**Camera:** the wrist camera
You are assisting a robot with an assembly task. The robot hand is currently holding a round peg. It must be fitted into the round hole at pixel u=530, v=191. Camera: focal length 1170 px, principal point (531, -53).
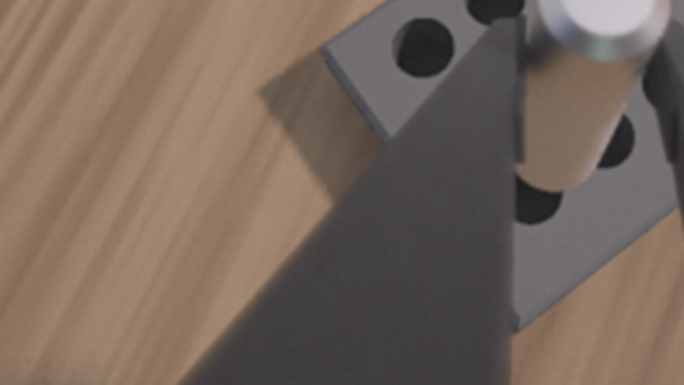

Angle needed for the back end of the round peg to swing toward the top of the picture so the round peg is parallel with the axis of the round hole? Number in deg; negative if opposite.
-5
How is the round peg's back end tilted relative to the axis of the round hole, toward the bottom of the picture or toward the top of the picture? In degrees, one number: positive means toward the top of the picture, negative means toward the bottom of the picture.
5
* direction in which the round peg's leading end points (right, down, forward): [-0.08, 0.43, 0.90]
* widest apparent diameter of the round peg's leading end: 65 px
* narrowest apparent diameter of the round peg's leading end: 63 px
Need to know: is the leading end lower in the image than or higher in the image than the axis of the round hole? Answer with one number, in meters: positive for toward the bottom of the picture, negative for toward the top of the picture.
0.007
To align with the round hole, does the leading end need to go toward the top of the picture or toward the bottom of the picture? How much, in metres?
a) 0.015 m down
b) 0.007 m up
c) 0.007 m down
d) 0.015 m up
b
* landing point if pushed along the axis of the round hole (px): (532, 227)
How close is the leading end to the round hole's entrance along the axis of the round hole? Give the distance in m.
Unclear from nearly end-on: roughly 0.073 to 0.096 m. A look from the side would settle it.
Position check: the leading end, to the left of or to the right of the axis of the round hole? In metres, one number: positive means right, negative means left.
0.000
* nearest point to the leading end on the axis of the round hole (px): (548, 96)
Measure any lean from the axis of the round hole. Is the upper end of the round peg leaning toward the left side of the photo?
No
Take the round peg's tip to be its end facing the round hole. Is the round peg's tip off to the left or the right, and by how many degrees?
The left, 3°
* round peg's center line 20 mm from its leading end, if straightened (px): (561, 112)
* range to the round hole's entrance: 22.3 cm
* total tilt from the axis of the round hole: 5°
